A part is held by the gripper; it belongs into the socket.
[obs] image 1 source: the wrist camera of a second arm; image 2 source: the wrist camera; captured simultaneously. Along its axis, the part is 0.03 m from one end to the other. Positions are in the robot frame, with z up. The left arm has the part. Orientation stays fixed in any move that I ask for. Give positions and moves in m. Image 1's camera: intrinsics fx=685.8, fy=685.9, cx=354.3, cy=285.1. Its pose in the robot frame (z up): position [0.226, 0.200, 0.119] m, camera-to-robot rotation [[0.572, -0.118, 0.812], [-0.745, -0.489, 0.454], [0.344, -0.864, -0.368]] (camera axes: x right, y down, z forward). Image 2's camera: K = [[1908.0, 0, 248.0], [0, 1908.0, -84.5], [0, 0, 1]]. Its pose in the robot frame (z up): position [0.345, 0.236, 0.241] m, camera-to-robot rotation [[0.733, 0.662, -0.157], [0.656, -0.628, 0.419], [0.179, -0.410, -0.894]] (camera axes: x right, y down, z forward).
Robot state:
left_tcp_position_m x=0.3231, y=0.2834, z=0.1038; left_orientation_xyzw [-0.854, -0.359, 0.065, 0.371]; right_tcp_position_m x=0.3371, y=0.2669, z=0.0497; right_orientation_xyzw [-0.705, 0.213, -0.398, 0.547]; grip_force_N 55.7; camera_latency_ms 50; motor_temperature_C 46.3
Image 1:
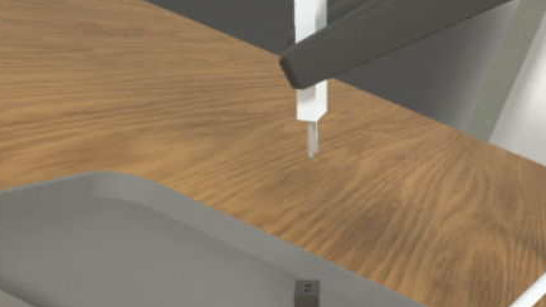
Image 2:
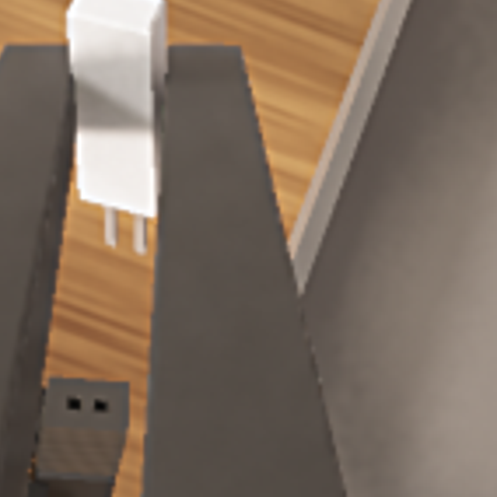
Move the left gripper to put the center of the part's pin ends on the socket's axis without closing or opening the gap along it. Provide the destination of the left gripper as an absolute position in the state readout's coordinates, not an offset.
x=0.3222, y=0.2843, z=0.1033
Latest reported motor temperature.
46.3 C
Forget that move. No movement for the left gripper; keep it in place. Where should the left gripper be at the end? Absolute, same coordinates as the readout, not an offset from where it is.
x=0.3231, y=0.2834, z=0.1038
